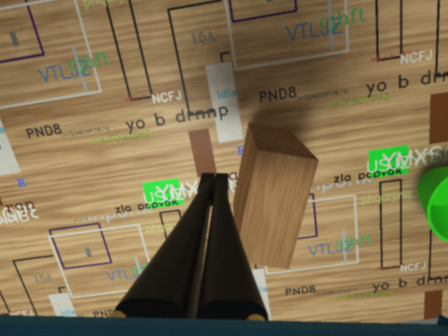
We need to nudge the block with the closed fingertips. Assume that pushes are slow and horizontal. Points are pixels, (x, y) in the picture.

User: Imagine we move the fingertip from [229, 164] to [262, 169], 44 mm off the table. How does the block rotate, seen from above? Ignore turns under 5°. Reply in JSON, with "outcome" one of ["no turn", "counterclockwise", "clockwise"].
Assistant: {"outcome": "clockwise"}
